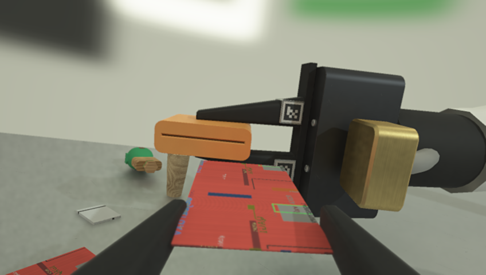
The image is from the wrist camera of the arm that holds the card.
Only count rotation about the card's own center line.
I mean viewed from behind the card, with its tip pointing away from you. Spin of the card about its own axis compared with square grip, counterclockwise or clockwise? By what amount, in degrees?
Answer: Clockwise, 5 degrees
